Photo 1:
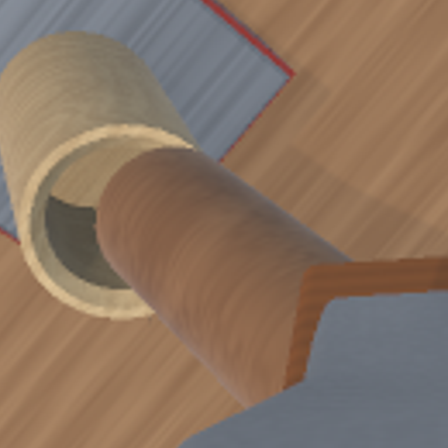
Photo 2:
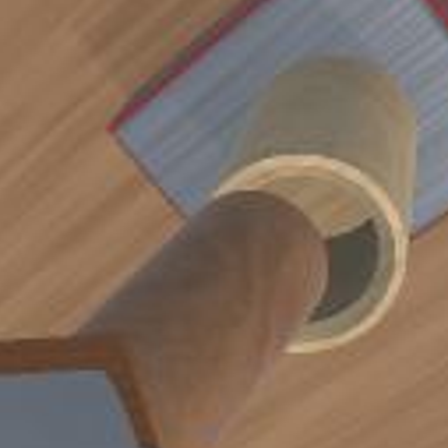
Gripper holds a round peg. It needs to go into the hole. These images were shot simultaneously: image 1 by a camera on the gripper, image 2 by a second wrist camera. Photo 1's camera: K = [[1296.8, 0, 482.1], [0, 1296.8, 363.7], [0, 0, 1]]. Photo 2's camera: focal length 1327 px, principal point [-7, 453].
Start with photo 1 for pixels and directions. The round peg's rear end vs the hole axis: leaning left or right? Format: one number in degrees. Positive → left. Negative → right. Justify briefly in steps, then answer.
Tip at [169, 219]
30 mm back along its center line: [263, 301]
If it were straight, that would be at [217, 314]
The difference has a component of 47.2 px right
At about 9.07 px/mm, that's 47.2 / 9.07 = 5.2 mm
Its rear end leans asin(5.2 / 30) = 10° that way, so its tip points left
Final answer: -10
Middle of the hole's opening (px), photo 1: [127, 224]
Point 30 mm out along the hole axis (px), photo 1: [168, 321]
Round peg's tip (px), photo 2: [252, 263]
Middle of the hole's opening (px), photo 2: [296, 257]
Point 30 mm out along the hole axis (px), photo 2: [268, 358]
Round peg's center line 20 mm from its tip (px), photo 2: [200, 324]
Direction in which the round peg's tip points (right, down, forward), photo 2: [0.45, -0.47, 0.76]
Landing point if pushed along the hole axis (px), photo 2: [254, 257]
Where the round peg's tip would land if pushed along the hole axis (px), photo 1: [167, 213]
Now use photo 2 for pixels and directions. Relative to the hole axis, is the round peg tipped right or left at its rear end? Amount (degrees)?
10° left
